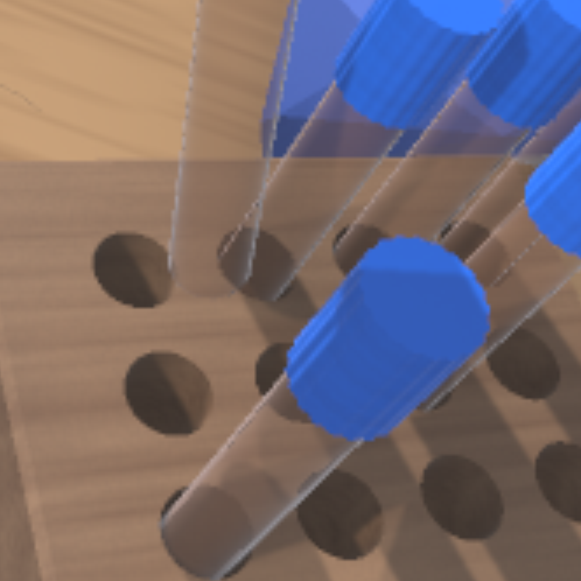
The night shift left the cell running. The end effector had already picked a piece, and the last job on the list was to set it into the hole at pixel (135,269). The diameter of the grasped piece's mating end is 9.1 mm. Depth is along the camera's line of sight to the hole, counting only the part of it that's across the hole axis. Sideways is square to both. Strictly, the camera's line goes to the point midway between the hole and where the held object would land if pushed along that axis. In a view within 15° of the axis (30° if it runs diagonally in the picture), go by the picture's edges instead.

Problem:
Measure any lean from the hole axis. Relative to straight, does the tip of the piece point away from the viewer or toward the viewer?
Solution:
toward
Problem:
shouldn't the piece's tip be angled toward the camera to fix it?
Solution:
no
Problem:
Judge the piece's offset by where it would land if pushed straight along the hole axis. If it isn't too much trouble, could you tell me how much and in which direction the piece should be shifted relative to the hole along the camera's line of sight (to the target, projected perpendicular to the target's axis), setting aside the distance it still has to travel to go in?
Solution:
4.9 mm away from the camera
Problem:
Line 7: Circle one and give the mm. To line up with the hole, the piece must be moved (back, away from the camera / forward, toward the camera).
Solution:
Back, away from the camera, 4.9 mm
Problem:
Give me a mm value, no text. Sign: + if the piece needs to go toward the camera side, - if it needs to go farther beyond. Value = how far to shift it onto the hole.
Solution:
-4.9
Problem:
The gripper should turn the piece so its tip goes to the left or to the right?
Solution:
So the tip goes to the left.
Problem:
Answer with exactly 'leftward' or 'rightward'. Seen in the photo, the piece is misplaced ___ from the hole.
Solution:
rightward
